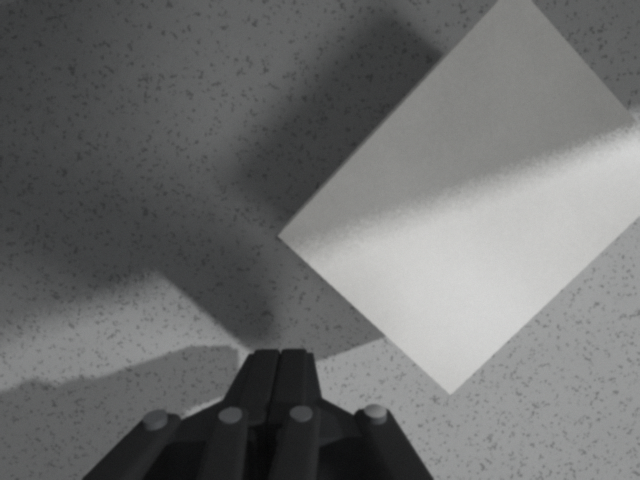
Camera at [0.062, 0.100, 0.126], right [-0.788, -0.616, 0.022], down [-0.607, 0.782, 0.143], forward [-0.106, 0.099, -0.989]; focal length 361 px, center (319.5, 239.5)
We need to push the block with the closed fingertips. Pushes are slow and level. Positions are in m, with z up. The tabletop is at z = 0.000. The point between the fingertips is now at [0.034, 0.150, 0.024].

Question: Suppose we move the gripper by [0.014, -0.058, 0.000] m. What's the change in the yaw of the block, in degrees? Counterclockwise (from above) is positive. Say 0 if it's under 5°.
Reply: -19

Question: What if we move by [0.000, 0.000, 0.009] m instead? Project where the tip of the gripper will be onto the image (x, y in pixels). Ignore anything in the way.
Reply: [278, 394]

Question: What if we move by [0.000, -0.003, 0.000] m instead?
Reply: [287, 370]

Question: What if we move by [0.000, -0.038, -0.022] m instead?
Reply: [351, 264]
